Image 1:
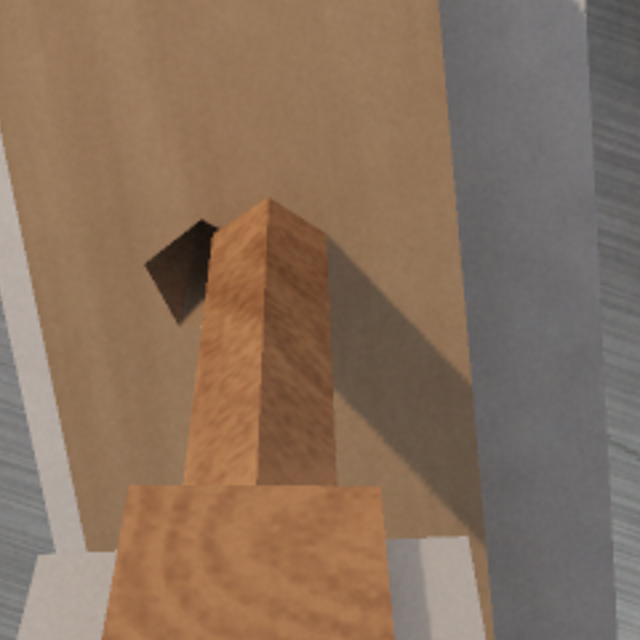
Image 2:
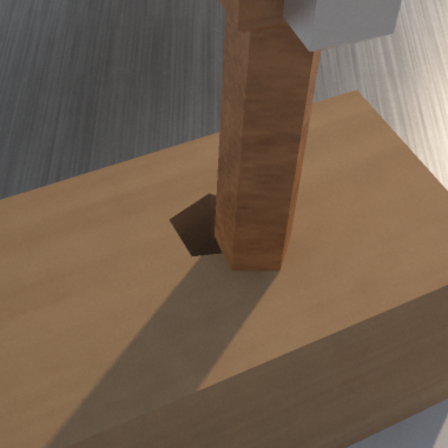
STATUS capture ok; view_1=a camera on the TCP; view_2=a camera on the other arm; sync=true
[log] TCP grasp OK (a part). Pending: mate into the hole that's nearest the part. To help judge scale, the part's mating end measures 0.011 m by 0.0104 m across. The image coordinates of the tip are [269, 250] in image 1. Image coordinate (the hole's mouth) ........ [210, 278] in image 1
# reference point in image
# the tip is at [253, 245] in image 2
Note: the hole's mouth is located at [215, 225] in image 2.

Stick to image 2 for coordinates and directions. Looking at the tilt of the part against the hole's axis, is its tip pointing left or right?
left
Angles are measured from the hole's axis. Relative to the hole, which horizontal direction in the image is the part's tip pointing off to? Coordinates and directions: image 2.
Left
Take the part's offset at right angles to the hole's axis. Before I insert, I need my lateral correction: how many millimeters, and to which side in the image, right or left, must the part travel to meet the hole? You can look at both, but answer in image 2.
5 mm, left
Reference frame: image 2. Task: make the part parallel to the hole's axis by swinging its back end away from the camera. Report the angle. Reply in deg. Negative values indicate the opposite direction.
1
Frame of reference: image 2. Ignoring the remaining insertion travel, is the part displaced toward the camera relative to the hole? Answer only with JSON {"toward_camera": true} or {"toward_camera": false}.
{"toward_camera": true}
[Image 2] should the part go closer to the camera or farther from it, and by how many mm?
farther from the camera, 4 mm
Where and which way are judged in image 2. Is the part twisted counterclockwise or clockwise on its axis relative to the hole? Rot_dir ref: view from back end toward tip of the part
clockwise
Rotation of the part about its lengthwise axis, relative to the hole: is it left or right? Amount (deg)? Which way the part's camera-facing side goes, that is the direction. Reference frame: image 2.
left, 5°
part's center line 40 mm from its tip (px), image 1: [258, 561]
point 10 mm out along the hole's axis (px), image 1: [199, 343]
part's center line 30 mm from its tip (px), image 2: [272, 73]
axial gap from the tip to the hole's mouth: 0 mm
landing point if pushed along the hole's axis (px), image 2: [253, 247]
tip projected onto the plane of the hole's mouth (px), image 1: [270, 247]
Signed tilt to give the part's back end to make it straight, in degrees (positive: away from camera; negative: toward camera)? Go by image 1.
+3°
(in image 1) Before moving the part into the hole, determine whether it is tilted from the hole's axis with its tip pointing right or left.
left
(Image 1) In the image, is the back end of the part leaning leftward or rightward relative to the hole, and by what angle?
Rightward, 2°
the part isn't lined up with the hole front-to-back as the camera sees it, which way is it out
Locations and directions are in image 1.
forward, toward the camera
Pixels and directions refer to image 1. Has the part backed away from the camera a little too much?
No
